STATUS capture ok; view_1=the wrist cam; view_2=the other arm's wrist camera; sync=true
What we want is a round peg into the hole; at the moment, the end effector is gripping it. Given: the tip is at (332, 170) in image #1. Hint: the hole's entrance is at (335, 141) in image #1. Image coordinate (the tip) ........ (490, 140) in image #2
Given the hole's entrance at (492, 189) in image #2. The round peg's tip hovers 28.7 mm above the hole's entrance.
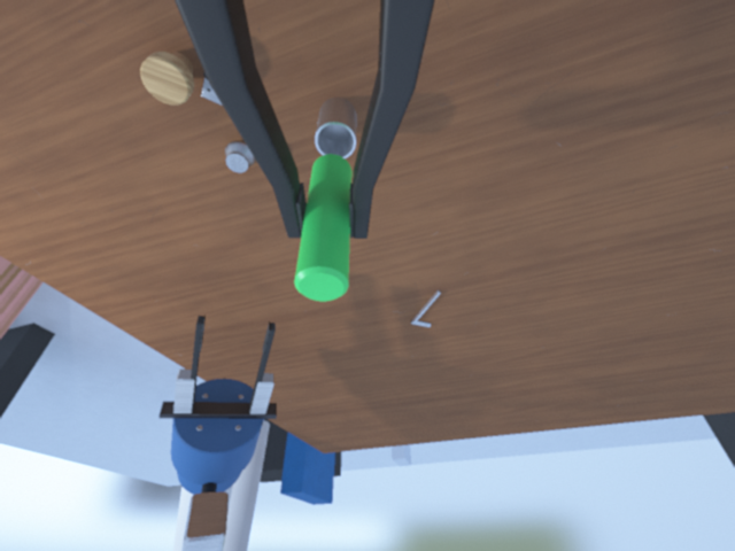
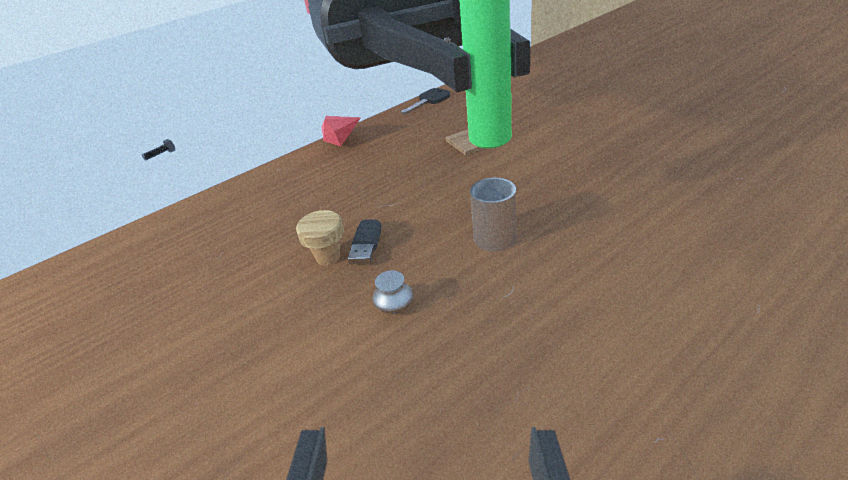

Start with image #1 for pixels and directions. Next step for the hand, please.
It's lined up and straight, so slide it straight in.
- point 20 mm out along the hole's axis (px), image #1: (333, 160)
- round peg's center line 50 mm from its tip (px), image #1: (326, 235)
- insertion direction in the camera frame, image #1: [-0.01, -0.76, 0.65]
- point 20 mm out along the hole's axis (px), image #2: (491, 155)
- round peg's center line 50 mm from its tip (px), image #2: (486, 35)
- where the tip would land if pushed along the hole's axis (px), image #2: (492, 189)
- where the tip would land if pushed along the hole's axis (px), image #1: (335, 141)
